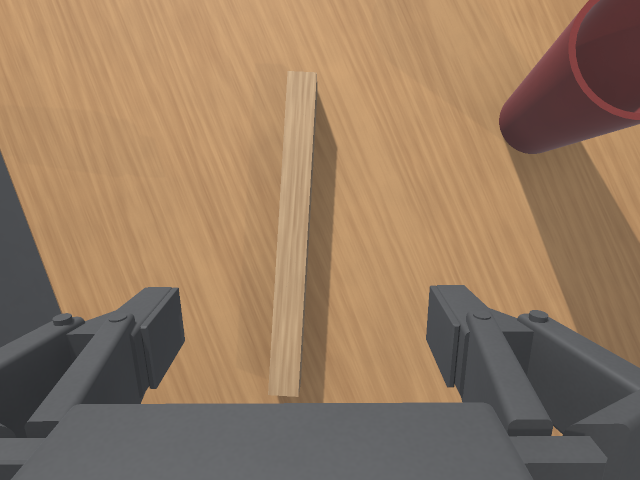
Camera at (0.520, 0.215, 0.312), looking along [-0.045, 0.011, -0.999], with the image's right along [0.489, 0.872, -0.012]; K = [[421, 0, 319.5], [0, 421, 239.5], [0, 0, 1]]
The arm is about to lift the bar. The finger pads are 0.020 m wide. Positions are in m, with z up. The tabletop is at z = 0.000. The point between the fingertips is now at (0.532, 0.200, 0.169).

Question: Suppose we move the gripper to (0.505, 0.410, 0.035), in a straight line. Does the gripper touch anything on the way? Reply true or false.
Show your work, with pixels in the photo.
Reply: Path of the gripper's tip: (304, 313) to (570, 96)
Height above the table: 0.169 m to 0.035 m
After 0.155 m, a finger hits the cup at (612, 127).
Answer: true

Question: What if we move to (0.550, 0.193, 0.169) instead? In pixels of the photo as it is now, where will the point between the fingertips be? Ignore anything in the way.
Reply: (312, 369)

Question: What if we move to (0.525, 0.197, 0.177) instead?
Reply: (285, 299)

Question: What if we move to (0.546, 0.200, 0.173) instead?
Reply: (323, 350)

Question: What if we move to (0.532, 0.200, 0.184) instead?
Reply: (302, 319)
